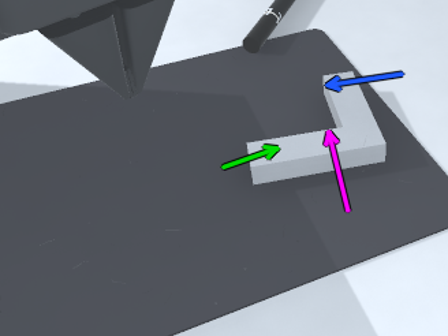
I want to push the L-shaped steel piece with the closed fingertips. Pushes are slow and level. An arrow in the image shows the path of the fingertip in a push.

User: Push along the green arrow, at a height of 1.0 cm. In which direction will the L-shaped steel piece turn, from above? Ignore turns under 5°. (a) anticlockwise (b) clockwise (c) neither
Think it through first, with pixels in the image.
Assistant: The push goes from (223, 167) to (276, 148).
In the image, it goes mostly right.
The center of mass is at (330, 132).
The push's line passes through the center of mass.
Pushing right, through the center of mass, slides it with almost no turn.
Answer: c
